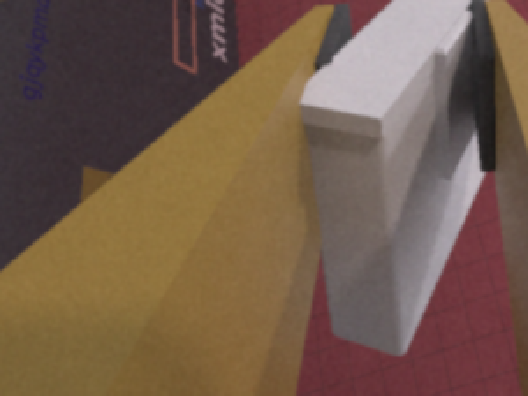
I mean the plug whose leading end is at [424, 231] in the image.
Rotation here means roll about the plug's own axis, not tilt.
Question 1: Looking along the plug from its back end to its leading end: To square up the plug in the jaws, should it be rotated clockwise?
no

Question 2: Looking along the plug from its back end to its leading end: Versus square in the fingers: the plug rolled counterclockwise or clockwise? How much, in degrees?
clockwise, 21 degrees

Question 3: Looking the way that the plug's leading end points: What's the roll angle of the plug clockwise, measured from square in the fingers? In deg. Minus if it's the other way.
21
